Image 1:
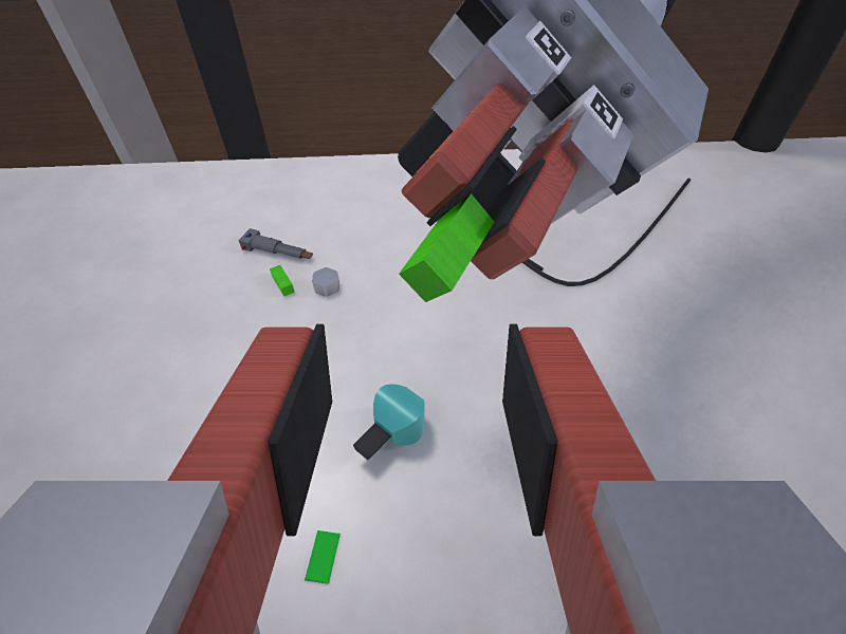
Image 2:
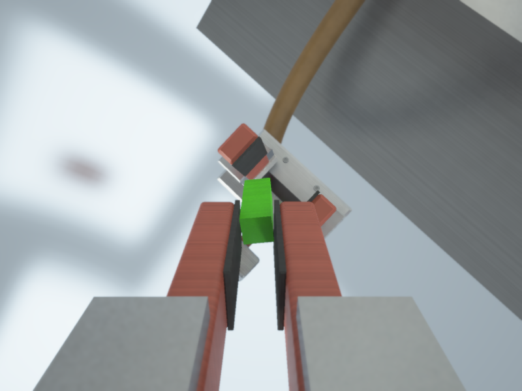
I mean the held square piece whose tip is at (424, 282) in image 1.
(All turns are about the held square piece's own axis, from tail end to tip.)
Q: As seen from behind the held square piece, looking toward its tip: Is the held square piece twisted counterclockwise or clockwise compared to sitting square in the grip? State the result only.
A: Counterclockwise
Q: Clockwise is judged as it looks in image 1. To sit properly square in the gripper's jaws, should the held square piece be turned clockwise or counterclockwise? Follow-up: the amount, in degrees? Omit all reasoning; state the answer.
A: Counterclockwise, 6 degrees
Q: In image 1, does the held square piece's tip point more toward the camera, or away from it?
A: Toward
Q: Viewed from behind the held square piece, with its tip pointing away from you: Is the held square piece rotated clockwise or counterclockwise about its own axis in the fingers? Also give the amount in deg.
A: Counterclockwise, 6 degrees
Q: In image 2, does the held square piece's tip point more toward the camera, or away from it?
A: Away
